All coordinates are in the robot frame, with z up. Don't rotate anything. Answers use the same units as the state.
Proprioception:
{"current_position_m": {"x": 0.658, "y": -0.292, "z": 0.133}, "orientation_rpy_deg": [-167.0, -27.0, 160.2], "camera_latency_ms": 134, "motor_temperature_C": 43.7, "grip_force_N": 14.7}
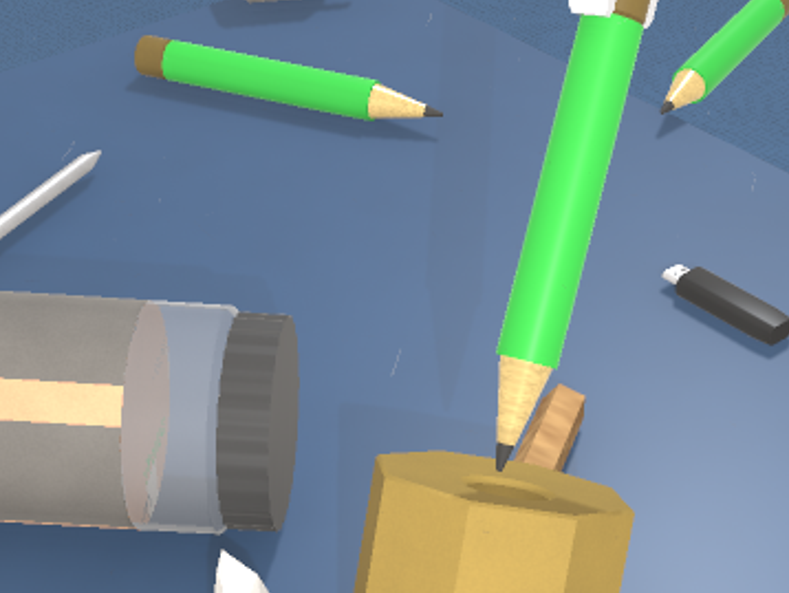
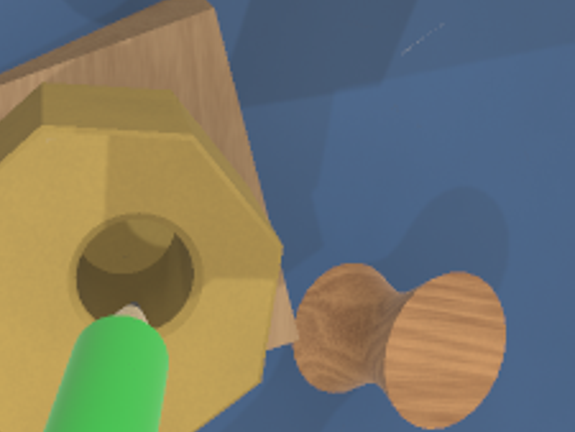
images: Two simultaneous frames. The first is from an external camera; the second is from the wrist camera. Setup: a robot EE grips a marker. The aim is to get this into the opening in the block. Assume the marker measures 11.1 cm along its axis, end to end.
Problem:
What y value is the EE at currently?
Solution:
-0.292

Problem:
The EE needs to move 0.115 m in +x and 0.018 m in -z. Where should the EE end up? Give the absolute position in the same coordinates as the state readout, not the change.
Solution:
{"x": 0.773, "y": -0.292, "z": 0.115}
